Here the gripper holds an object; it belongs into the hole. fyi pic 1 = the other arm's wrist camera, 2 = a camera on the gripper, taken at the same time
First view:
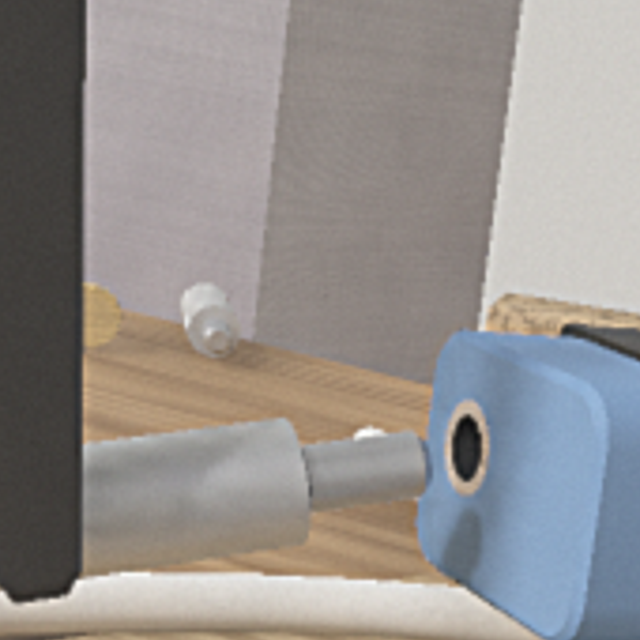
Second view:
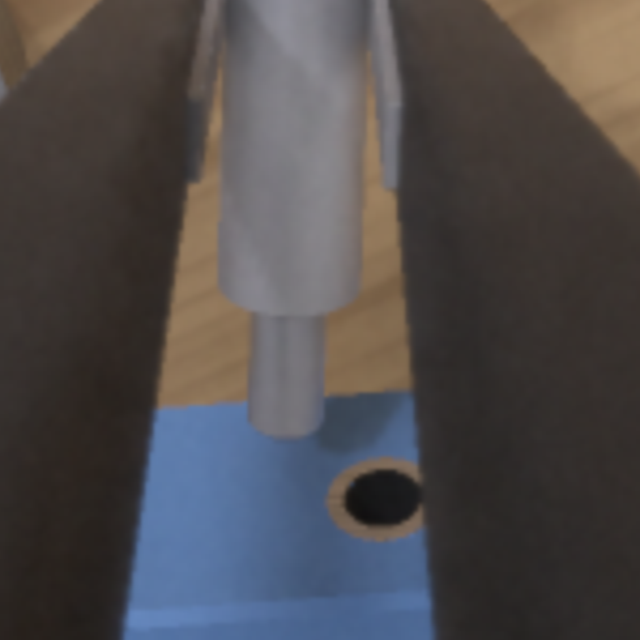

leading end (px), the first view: (424,462)
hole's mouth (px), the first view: (467,448)
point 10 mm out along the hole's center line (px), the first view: (359,444)
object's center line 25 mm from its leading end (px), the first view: (113,507)
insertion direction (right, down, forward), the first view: [0.83, 0.00, 0.56]
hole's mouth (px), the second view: (382,498)
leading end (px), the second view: (285,428)
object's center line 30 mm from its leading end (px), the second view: (296,24)
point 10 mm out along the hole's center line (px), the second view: (371,386)
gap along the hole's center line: 7.1 mm
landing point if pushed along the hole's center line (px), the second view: (294,506)
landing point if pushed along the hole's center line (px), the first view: (501,465)
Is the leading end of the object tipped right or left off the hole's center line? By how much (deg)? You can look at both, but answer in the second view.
left, 8°
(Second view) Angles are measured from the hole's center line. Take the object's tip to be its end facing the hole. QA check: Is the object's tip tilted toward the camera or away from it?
The tip is tilted 11° toward the camera.
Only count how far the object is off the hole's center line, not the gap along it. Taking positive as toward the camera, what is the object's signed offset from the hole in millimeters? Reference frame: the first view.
+6.4 mm
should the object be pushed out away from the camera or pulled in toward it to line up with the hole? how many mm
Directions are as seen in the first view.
pushed out away from the camera, 6.4 mm
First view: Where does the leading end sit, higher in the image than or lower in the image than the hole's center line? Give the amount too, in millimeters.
lower, 1.3 mm
